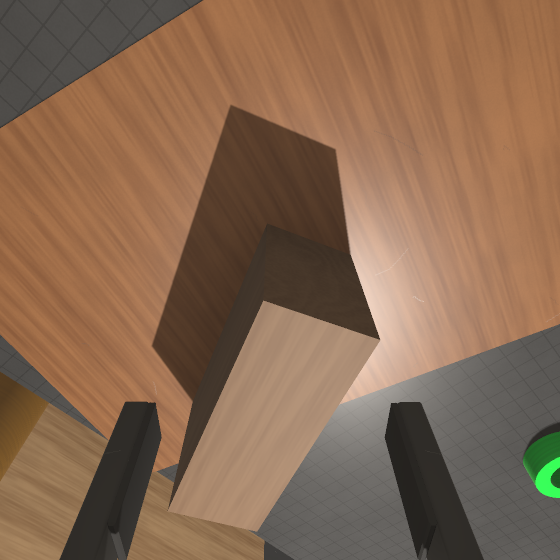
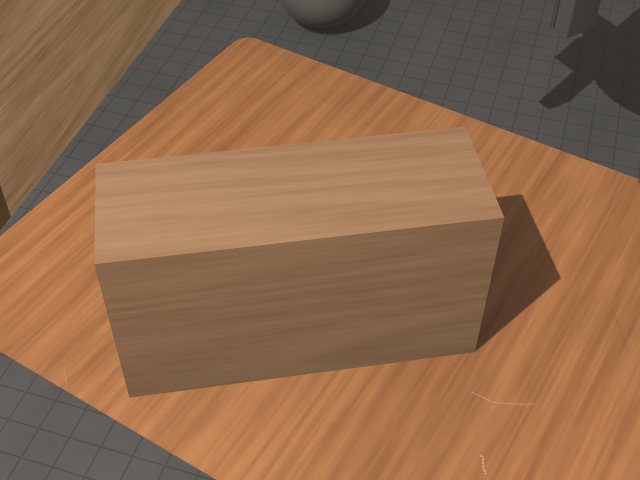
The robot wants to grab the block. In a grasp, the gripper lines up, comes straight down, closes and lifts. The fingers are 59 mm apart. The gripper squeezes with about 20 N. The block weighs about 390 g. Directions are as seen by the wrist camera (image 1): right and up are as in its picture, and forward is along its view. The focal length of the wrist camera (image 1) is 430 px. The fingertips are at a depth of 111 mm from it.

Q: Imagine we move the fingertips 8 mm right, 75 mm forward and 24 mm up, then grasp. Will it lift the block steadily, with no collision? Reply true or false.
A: false
